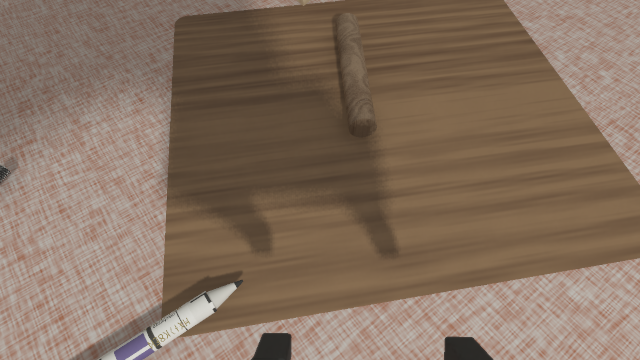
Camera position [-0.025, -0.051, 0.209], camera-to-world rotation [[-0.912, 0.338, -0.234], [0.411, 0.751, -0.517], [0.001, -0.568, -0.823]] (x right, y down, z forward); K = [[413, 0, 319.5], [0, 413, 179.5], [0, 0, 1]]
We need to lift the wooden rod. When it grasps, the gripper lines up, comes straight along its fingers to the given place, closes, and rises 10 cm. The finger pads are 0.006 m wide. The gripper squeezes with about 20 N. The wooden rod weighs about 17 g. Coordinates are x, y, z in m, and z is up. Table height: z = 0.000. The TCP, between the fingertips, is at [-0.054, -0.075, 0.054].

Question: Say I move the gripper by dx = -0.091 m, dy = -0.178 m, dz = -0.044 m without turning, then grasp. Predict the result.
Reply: It's held firmly, and lifts cleanly.

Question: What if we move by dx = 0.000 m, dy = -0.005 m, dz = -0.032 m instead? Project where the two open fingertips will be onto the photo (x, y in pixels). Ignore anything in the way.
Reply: [291, 352] and [418, 355]

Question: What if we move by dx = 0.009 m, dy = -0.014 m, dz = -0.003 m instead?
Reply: [254, 323] and [399, 326]

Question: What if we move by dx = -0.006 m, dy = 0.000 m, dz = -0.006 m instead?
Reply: [307, 342] and [453, 345]

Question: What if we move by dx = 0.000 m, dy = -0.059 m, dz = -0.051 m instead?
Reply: [255, 262] and [356, 263]

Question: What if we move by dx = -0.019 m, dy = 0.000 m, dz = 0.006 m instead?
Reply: [340, 318] and [493, 322]
